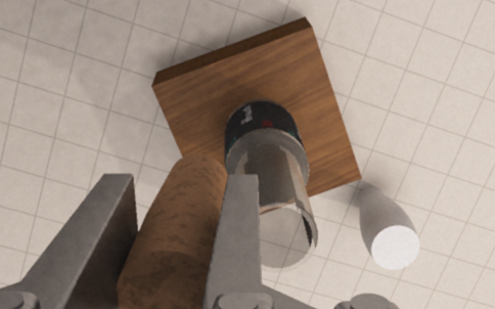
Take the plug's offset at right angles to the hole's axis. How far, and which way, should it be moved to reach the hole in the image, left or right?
18 mm right
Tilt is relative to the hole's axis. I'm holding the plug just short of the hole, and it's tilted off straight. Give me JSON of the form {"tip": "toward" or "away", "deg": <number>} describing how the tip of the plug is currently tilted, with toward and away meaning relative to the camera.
{"tip": "toward", "deg": 3}
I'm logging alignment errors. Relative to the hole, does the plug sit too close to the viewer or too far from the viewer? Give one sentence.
It sits too close to the viewer.
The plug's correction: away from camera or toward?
Away from the camera.
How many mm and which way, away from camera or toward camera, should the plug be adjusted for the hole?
23 mm away from the camera.
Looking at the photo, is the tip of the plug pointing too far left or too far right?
It's pointing too far right.
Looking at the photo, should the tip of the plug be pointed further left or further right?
It should be pointed further left.
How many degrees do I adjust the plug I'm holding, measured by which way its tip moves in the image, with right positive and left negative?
-5°
